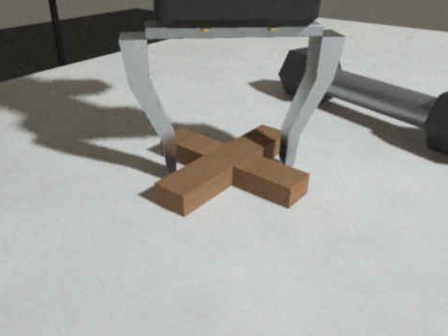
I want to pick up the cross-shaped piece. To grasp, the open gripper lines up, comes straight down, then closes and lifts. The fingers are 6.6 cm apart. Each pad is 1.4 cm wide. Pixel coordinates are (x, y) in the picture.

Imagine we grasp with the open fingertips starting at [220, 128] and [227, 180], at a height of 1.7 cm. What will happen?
The fingers miss it, and close on air.
